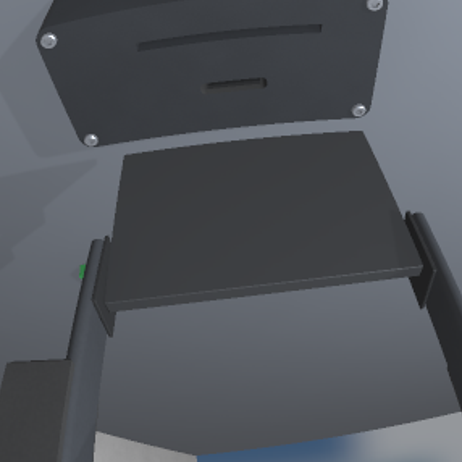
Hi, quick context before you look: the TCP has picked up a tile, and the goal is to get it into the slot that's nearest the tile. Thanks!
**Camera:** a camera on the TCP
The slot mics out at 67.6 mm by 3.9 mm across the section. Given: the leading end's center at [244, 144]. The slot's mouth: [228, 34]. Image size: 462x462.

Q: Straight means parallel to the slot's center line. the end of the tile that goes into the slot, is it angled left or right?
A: left
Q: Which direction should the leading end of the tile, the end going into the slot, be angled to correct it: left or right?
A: right
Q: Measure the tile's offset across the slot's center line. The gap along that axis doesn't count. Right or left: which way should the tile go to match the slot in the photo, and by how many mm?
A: Left, 1.9 mm
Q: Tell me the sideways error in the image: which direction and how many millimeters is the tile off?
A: Right, 1.9 mm
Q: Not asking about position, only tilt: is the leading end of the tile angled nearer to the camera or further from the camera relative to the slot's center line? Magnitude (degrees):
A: 10.2 degrees further
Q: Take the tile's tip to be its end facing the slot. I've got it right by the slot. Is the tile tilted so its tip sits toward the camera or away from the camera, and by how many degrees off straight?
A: Tip away from the camera, 10.2°
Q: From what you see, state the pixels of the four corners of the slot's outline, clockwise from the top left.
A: [135, 43], [322, 24], [321, 32], [137, 51]
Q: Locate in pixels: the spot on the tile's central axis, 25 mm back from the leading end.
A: [253, 204]
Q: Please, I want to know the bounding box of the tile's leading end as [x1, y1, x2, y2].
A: [124, 130, 362, 164]
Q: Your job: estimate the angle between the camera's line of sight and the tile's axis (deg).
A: 35.8
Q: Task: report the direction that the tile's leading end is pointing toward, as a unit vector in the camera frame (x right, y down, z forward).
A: [-0.13, -0.79, 0.60]
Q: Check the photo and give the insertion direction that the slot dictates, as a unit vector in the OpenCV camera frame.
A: [-0.11, -0.88, 0.46]
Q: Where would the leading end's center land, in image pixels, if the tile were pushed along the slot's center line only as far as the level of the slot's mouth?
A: [233, 34]
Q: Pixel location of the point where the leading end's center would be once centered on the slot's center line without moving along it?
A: [237, 145]
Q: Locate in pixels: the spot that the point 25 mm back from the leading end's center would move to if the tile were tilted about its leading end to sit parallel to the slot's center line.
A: [251, 216]
